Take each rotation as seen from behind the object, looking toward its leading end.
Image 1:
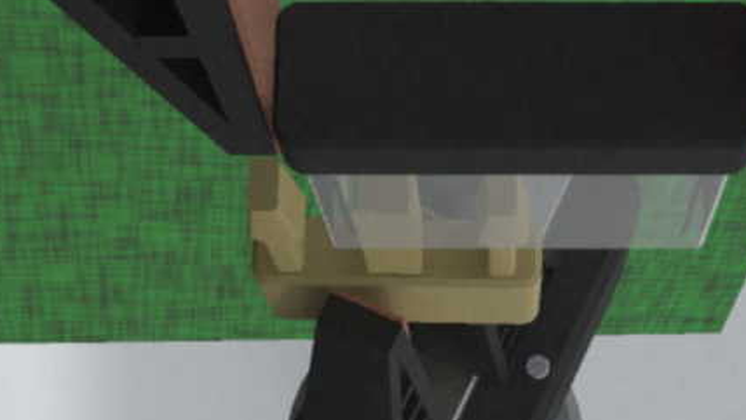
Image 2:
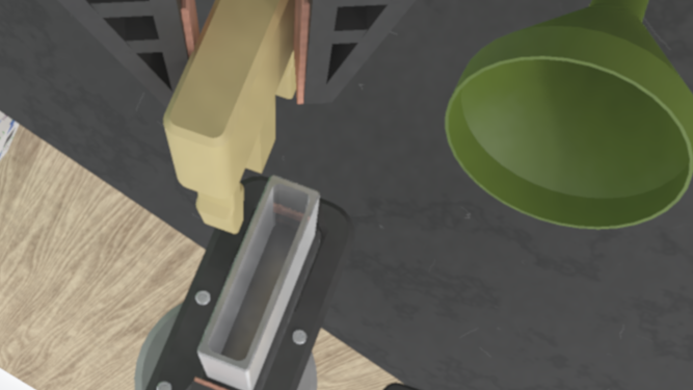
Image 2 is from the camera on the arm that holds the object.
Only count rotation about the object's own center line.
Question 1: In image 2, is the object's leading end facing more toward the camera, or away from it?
away
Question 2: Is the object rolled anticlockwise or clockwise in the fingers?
clockwise
